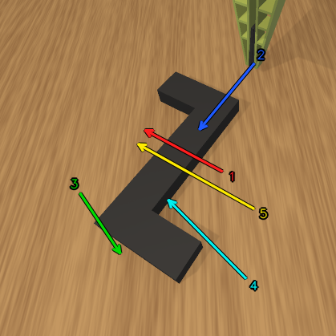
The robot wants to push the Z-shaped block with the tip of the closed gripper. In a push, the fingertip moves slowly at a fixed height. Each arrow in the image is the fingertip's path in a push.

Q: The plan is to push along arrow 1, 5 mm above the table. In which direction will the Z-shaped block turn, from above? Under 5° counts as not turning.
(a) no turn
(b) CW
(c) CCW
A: c
